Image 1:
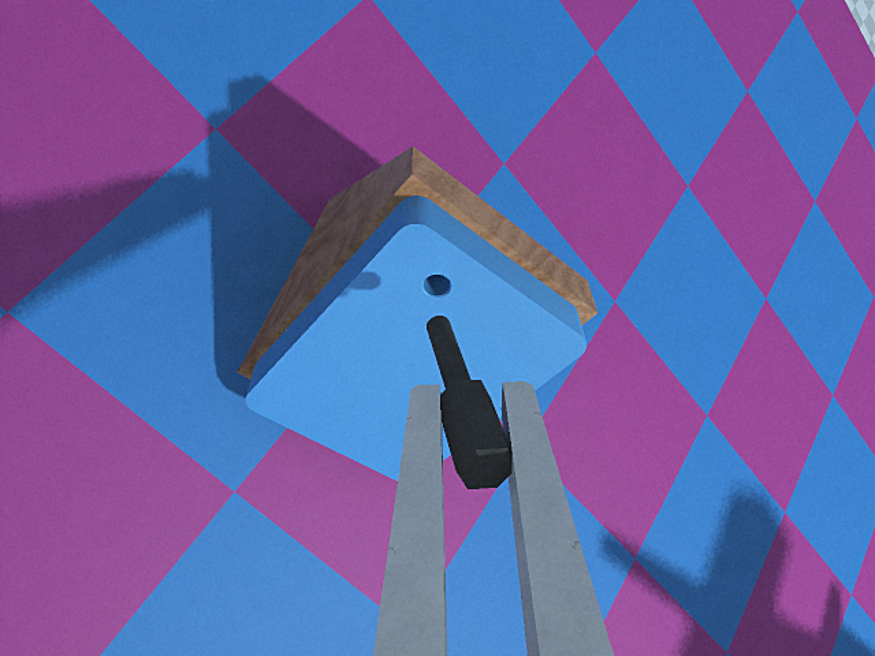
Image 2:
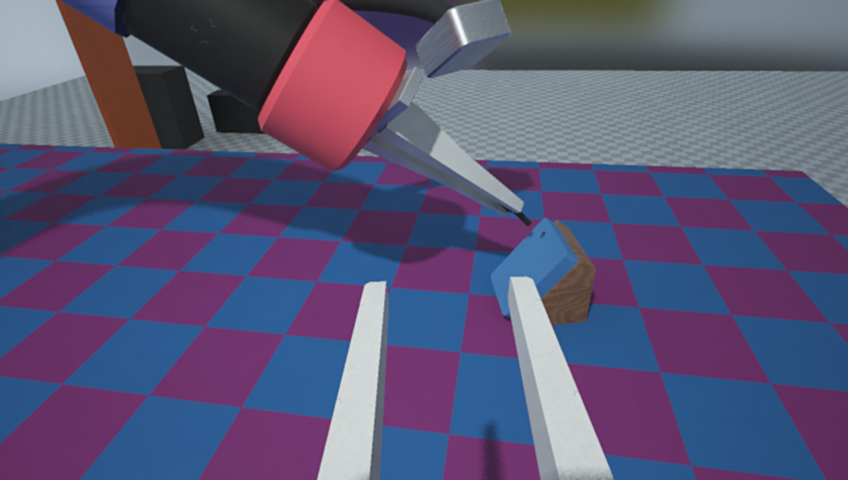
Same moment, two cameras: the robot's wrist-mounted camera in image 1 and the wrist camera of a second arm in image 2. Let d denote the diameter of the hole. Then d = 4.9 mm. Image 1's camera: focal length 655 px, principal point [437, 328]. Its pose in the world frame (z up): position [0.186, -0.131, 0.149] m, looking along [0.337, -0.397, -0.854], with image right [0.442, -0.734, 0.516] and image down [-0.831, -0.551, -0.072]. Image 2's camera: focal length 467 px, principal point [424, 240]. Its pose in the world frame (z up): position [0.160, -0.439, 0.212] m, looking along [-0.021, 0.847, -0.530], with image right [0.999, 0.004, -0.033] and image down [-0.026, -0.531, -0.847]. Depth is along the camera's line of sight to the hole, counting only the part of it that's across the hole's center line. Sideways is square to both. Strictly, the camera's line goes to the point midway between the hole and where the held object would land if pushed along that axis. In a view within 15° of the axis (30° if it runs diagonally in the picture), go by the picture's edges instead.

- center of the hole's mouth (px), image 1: [436, 286]
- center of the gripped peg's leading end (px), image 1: [437, 324]
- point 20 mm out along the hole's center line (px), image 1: [438, 360]
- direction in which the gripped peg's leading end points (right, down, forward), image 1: [-0.20, -0.58, 0.79]
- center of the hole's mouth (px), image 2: [542, 234]
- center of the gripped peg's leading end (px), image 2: [529, 223]
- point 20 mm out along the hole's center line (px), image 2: [520, 220]
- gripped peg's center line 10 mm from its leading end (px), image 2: [520, 215]
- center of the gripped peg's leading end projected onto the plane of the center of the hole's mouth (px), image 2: [543, 232]
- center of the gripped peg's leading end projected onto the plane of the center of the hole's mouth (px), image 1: [436, 279]

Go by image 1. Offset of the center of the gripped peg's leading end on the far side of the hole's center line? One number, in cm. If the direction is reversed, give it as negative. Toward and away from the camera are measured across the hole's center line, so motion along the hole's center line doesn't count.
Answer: -0.15

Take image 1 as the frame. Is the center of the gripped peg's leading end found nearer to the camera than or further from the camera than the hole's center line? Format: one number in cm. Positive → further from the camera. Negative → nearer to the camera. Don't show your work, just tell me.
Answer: -0.15

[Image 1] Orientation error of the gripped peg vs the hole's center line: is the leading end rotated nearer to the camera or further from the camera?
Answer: further

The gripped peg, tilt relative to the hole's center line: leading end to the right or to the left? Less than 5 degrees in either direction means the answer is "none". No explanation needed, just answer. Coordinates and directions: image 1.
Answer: left

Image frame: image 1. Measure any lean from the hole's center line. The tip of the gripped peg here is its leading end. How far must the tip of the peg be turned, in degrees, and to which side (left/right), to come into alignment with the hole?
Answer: 11 degrees, right

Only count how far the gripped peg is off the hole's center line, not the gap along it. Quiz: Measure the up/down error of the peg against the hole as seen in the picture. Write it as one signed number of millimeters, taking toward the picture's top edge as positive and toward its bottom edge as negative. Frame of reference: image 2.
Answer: +1.4 mm
